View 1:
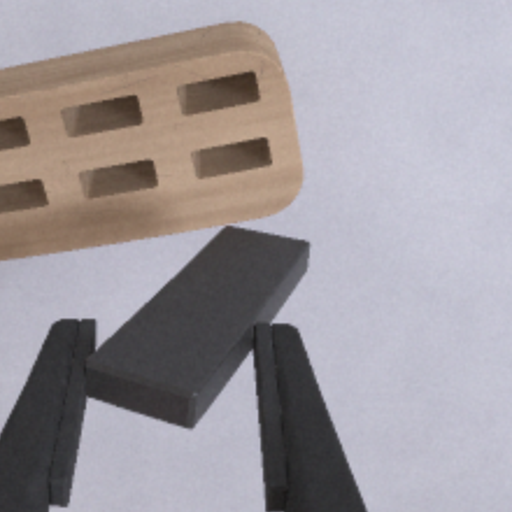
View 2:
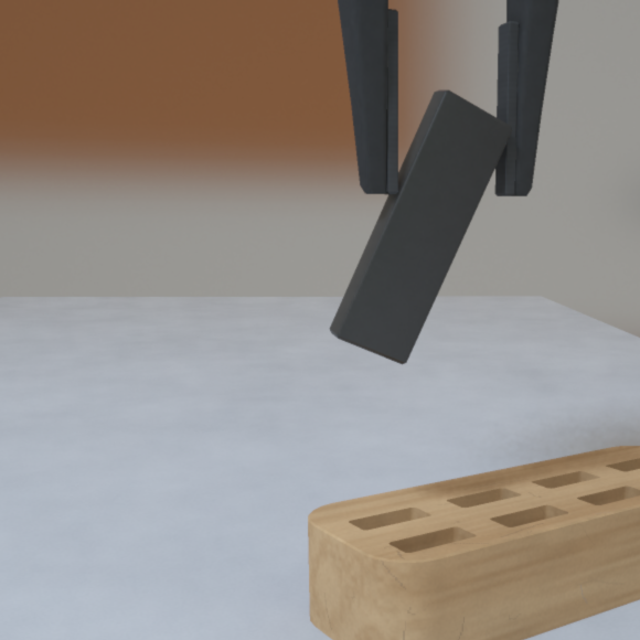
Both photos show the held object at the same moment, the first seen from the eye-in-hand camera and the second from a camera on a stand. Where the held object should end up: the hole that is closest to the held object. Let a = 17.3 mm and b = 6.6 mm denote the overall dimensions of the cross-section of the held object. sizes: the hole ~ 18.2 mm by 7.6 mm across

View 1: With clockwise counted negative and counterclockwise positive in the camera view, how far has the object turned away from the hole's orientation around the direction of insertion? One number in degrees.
-13°
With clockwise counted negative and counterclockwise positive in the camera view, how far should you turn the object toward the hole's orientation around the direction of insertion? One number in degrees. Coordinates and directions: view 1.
+13°
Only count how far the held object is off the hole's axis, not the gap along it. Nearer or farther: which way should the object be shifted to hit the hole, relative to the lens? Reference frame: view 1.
Nearer
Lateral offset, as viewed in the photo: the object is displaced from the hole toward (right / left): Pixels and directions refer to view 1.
Right
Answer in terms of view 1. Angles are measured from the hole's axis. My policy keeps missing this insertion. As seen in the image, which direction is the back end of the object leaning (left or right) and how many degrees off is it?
Left, 22 degrees
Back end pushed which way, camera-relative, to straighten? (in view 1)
Away from the camera.
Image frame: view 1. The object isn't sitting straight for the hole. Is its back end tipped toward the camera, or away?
Toward
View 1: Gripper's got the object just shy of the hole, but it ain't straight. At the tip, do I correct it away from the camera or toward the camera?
Toward
